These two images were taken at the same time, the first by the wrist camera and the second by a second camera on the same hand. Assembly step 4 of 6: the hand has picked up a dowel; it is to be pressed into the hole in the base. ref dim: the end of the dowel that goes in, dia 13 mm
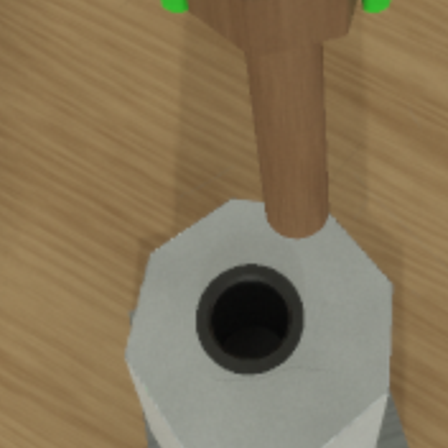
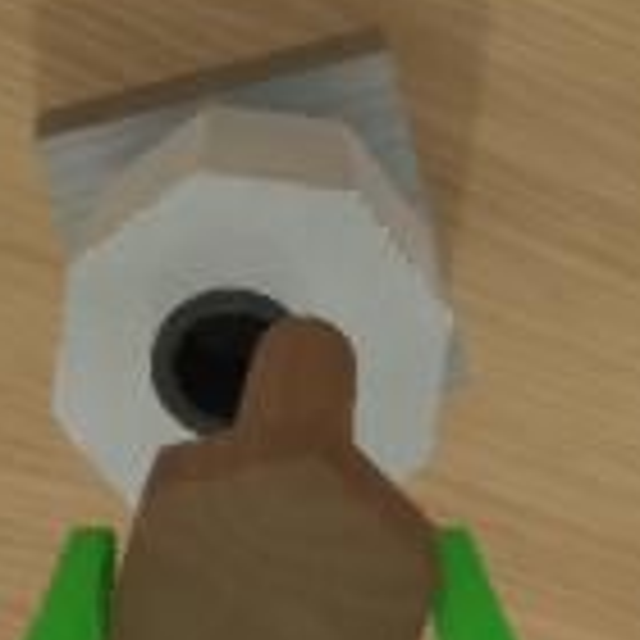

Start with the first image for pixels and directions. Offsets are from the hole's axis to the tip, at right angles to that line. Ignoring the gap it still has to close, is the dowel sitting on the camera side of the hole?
No

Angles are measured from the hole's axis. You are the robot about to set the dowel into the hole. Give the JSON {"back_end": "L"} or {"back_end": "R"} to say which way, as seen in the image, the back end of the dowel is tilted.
{"back_end": "L"}

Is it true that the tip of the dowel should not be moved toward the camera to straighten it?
Yes

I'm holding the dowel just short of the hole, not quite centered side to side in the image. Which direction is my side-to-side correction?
Leftward.

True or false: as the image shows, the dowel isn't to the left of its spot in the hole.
True
